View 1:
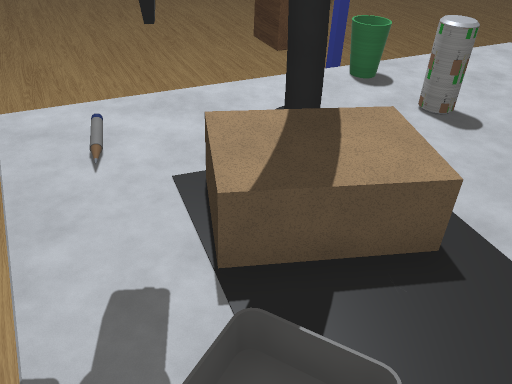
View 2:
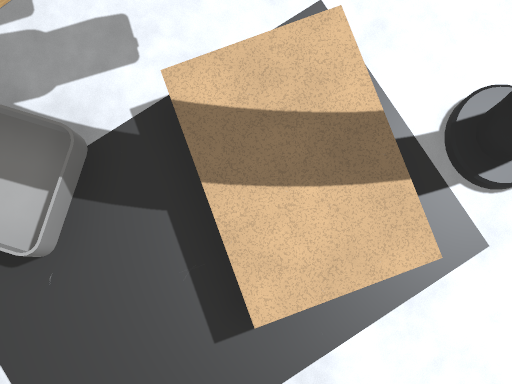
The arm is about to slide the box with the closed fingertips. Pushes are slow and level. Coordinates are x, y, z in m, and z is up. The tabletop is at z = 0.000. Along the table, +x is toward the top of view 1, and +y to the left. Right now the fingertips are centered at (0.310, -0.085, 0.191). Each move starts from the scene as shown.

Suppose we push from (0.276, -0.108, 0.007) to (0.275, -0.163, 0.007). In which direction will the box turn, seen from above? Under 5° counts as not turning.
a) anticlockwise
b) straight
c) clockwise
a

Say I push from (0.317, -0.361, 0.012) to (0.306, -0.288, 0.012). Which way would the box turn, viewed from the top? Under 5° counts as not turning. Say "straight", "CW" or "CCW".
CW

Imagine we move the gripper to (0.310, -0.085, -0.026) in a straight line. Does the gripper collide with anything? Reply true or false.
true

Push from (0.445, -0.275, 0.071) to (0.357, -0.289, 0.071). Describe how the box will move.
It slides, and turns clockwise by about 20° (seen from above).

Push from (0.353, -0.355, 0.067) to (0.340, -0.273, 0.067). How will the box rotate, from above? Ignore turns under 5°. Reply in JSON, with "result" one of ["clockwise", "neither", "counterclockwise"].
{"result": "neither"}

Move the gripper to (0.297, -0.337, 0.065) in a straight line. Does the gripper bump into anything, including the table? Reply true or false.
true
